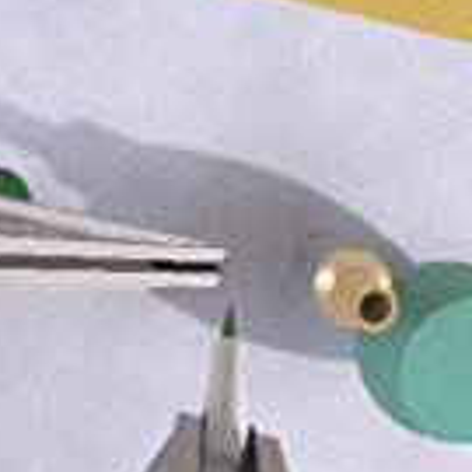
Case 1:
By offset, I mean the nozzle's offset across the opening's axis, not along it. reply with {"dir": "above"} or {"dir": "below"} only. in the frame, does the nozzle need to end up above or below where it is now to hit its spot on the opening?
{"dir": "below"}

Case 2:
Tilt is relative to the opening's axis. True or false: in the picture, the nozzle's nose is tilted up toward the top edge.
True

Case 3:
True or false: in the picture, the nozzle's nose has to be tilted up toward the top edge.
False

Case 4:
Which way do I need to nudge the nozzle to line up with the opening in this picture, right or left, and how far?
Right, 51 mm

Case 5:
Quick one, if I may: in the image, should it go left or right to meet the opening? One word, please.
right

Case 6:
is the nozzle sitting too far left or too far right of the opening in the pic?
too far left

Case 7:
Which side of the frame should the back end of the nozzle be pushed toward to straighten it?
Right
